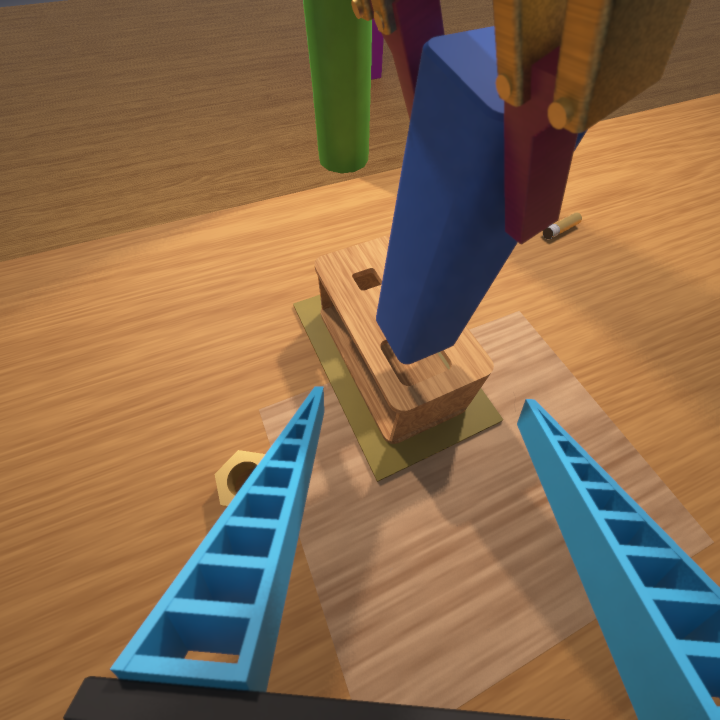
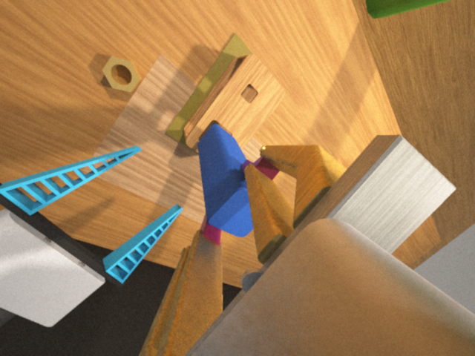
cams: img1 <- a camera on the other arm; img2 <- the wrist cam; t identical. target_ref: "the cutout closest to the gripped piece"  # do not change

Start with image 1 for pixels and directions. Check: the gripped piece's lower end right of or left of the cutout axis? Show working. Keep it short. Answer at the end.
Tip at (415, 329), cutout at (415, 354)
Gap along the axis ≈ 33.7 mm
Pushed straight in, it lands at (407, 358)
Its miss has a component of 6.4 px left
Scale that way ≈ 1.46 px/mm
Offset = 6.4 / 1.46 = 4.4 mm
Answer: left
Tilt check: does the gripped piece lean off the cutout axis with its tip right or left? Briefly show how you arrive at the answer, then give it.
Tip at (415, 329)
50 mm back along its center line: (435, 277)
If it were straight, that would be at (430, 270)
The difference has a component of 6.7 px right
At about 2.08 px/mm, that's 6.7 / 2.08 = 3.2 mm
Its back end leans asin(3.2 / 50) = 4° that way, so its tip points left
Answer: left
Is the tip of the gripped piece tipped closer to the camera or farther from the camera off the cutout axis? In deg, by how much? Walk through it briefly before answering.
If it were straight, the gripped piece would be seen about 37° from end-on
It's seen about 33° from end-on
Its back end leans 37 - 33 = 4° closer to the camera, so its tip points farther from the camera
Answer: 4 deg farther
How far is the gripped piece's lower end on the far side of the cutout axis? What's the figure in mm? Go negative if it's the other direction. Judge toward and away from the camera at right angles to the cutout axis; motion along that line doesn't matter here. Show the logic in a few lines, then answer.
Image 1: tip at (415, 329), cutout at (415, 354)
Image 2: tip at (216, 142), cutout at (215, 137)
Let g be the gap along the axis, d the offset away from image 1's camera, and s the offset to the right in image 1
s ≈ -4.4 mm
In image 1 it looks 14.5 mm out along the axis: 0.54 g + 0.84 d + 0.01 s = 14.5
In image 2 it looks -2.5 mm across the axis (right is positive): 0.92 d - 0.38 s = -2.5
Solving: g = 34.0 mm, d = -4.5 mm
Answer: -4.5
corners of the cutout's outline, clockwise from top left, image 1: (377, 342), (425, 324), (455, 367), (404, 388)
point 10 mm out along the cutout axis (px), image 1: (417, 346)
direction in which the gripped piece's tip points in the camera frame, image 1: [-0.05, 0.43, 0.90]
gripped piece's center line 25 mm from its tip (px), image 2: (219, 150)
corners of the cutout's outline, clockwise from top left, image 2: (213, 118), (233, 134), (217, 154), (196, 140)
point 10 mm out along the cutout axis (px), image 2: (217, 139)
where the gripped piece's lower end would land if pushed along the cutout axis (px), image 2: (212, 135)
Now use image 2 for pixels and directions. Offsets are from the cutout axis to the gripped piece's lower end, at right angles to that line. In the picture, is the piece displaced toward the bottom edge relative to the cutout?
No
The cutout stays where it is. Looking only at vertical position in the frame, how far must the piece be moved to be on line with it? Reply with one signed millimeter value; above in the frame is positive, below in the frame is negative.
-3.9 mm
